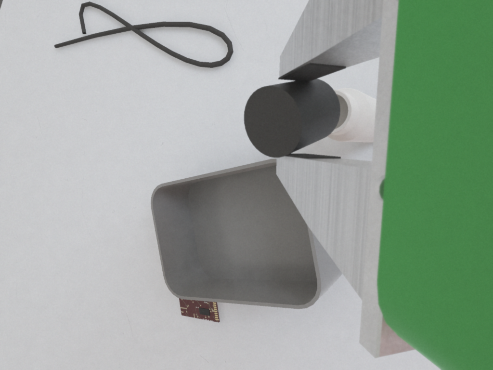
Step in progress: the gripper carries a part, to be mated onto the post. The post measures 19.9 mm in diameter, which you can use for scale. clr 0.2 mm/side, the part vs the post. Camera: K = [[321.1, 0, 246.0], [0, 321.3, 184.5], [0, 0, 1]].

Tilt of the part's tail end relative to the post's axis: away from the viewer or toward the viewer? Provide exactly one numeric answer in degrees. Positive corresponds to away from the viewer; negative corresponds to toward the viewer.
3.3
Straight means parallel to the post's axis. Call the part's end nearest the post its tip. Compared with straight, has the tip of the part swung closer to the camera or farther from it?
closer
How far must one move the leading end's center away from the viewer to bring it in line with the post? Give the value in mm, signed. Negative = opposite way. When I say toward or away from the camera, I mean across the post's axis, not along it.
-0.3
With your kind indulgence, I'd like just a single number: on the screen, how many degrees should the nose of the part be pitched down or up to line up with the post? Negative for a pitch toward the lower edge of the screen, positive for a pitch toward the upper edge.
-14.8°
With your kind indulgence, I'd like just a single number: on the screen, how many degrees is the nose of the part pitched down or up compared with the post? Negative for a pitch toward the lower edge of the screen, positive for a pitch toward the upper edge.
+14.8°
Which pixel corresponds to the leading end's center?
(311, 110)
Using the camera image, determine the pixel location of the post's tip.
(330, 111)
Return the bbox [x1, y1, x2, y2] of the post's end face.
[309, 89, 352, 134]
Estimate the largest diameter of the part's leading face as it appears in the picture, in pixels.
62
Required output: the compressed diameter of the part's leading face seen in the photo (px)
54
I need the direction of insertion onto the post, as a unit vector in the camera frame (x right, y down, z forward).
[0.57, -0.10, 0.82]
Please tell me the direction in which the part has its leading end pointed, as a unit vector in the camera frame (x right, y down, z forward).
[0.65, -0.32, 0.69]
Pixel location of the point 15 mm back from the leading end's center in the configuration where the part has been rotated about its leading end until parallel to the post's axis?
(295, 106)
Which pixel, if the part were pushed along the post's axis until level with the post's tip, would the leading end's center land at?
(329, 113)
